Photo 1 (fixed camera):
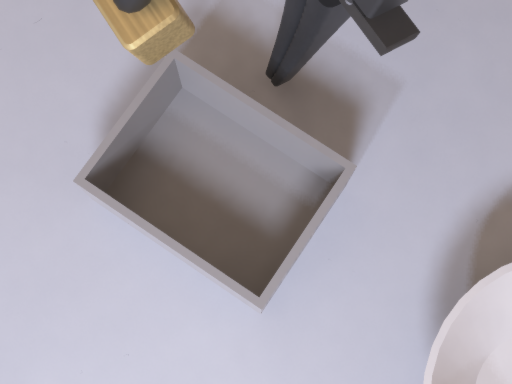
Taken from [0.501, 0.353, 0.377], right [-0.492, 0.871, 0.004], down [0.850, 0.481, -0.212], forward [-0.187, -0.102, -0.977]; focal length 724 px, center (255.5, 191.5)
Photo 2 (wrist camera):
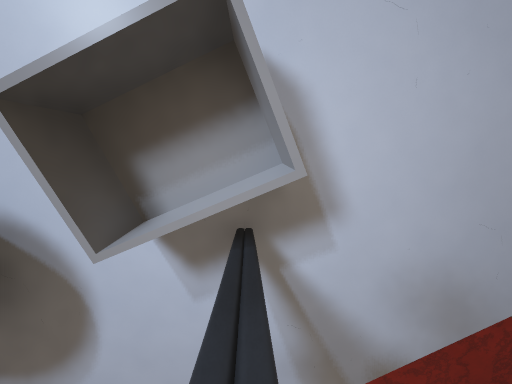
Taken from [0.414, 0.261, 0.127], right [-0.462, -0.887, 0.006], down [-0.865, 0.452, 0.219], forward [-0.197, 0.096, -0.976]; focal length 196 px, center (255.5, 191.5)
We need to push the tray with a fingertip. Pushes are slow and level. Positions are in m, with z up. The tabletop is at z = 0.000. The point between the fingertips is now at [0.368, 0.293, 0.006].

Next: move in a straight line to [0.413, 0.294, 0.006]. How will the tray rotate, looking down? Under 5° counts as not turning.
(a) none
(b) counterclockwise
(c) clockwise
a

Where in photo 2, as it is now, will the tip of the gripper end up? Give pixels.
[208, 175]

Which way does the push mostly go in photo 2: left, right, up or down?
up

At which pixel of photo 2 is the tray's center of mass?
[175, 138]

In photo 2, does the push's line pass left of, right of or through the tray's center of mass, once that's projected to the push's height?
Through it
